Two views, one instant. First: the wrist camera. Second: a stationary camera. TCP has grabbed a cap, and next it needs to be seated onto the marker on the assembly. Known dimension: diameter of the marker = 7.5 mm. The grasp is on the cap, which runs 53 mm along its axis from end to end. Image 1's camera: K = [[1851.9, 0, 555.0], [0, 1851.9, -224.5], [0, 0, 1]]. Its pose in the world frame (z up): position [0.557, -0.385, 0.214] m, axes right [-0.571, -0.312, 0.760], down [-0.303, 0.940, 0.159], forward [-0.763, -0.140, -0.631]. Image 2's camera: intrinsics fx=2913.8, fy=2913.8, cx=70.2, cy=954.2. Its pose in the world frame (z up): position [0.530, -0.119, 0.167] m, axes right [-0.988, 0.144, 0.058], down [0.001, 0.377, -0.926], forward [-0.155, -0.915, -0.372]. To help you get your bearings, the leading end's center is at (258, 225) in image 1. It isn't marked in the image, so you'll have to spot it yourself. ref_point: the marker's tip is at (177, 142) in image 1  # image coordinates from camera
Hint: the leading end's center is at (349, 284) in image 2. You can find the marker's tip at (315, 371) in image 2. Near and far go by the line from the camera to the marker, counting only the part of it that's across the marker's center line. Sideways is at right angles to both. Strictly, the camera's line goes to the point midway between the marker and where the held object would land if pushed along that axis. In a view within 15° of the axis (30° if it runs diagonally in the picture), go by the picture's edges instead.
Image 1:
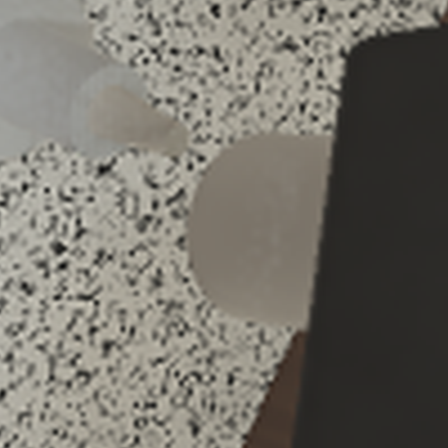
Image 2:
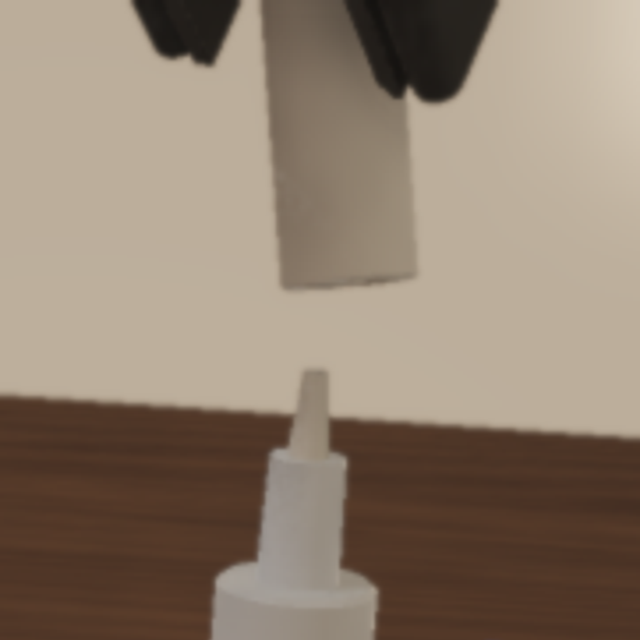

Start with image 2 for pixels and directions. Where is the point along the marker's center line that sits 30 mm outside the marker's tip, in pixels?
(347, 16)

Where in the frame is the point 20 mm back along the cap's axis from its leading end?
(333, 45)

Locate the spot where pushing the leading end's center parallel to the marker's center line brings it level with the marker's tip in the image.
(340, 378)

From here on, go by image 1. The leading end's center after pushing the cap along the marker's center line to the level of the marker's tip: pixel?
(179, 188)

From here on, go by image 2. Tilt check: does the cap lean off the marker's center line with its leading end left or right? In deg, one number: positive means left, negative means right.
-9

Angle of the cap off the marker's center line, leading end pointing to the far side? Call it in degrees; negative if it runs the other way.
-12

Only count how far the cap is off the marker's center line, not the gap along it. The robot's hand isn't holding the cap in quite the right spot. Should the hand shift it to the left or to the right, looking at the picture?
It should shift it to the left.

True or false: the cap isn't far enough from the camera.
True

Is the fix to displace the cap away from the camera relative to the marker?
Yes
